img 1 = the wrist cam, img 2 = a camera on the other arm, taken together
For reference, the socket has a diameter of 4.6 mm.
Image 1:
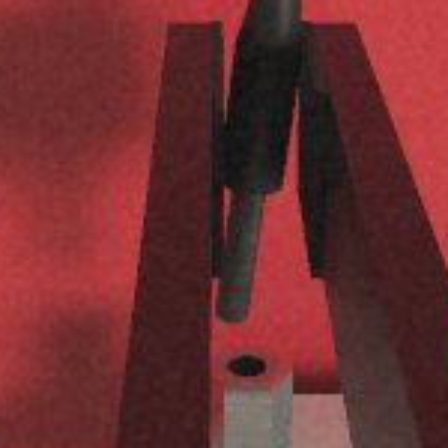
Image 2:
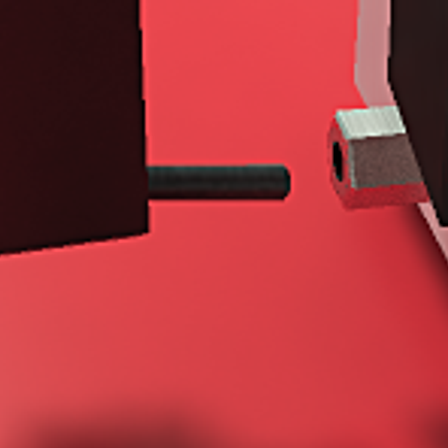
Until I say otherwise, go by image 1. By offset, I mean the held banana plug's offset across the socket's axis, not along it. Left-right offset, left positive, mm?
1.9 mm
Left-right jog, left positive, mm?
-1.9 mm
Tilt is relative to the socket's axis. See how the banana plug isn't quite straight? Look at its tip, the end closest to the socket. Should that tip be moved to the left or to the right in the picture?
Right
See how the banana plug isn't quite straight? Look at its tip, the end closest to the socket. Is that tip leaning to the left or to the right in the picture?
Left
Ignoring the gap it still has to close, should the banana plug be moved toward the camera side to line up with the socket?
Yes
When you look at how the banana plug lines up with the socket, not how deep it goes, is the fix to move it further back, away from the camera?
No
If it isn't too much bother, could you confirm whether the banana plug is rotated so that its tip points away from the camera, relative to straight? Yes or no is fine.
Yes
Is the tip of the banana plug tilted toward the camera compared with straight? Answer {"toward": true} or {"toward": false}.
{"toward": false}
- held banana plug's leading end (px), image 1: (230, 317)
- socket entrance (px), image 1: (246, 366)
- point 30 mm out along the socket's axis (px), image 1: (249, 131)
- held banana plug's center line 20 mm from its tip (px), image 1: (252, 164)
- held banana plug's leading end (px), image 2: (288, 182)
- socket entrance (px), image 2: (338, 161)
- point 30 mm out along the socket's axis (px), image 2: (69, 188)
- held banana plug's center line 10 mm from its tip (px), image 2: (197, 182)
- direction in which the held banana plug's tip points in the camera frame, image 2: [1.00, 0.00, 0.06]
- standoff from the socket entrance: 6.1 mm
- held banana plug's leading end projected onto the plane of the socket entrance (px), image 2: (342, 176)
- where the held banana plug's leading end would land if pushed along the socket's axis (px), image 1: (230, 362)
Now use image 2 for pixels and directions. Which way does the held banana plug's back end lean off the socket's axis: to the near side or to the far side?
far side
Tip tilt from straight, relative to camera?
4° toward the camera.
